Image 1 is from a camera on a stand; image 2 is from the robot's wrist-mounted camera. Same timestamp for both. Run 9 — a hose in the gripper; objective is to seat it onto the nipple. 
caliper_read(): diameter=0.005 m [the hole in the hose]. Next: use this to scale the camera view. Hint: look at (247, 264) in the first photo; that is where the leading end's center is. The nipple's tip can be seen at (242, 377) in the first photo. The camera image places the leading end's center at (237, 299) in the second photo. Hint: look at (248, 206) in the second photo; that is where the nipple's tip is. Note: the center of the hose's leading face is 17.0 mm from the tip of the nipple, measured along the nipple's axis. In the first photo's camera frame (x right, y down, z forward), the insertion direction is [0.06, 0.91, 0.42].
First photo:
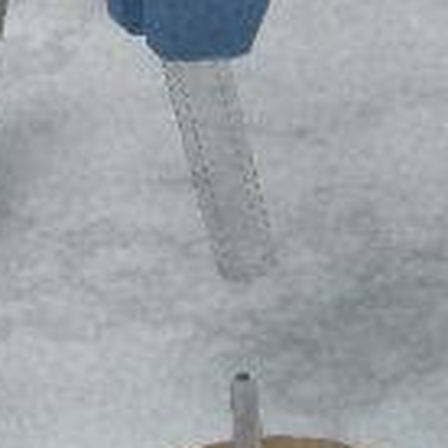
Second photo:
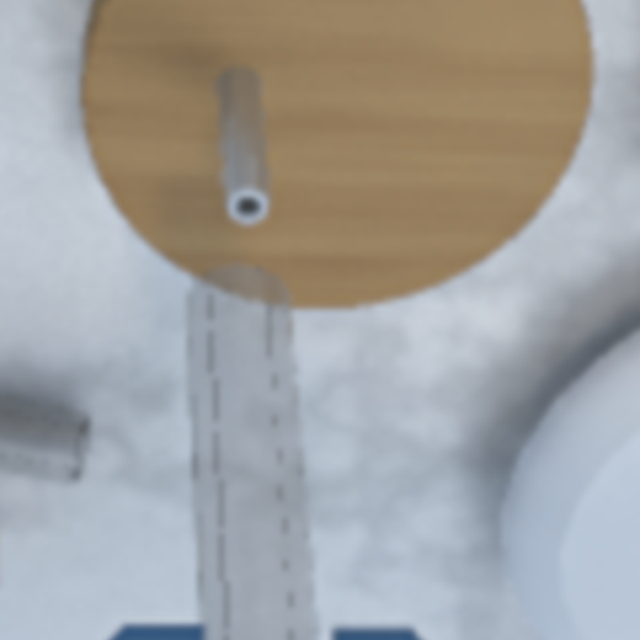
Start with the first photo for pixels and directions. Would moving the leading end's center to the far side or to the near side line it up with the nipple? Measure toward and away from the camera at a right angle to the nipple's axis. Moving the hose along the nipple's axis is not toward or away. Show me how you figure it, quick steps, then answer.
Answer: The first photo: leading end at (247, 264), nipple at (242, 377)
The second photo: leading end at (237, 299), nipple at (248, 206)
Let g be the gap along the axis, d the offset away from the first photo's camera, and s the offset to the right in the first photo
s ≈ 1.9 mm
In the first photo it looks 15.8 mm out along the axis: 0.86 g + 0.52 d = 15.8
In the second photo it looks -1.4 mm across the axis (right is positive): -0.91 d + 0.4 s = -1.4
Solving: g = 16.9 mm, d = 2.4 mm
Answer: near side
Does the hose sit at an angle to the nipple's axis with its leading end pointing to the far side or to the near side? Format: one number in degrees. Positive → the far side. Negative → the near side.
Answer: 4
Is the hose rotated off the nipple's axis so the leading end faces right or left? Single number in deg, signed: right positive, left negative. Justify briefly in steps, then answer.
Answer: Leading end at (247, 264)
30 mm back along its center line: (200, 80)
If it were straight, that would be at (231, 70)
The difference has a component of 31.9 px left
At about 7.37 px/mm, that's 31.9 / 7.37 = 4.3 mm
Its tail end leans asin(4.3 / 30) = 8° that way, so its leading end points right
Answer: 8
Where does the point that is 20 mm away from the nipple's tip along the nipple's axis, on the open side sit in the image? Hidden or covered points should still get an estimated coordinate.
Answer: (232, 255)
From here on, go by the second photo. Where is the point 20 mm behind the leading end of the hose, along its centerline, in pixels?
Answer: (249, 487)
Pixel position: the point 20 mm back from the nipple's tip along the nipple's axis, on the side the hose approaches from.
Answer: (258, 346)
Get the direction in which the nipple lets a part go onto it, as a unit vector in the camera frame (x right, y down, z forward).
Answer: [-0.05, -0.76, 0.65]
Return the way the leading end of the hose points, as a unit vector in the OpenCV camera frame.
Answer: [-0.05, -0.85, 0.52]
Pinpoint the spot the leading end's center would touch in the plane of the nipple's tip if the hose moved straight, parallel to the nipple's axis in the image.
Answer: (230, 182)
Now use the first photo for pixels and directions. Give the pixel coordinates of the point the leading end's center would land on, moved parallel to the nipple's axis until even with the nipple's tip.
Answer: (255, 367)
